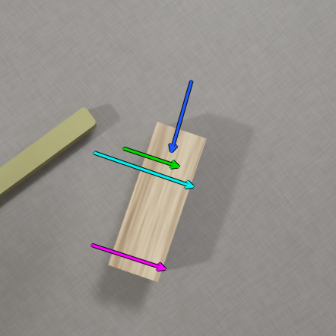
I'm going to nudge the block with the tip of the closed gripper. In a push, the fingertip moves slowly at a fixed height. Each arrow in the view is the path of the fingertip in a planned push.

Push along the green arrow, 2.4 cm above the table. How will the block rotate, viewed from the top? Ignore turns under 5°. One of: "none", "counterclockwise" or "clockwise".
clockwise
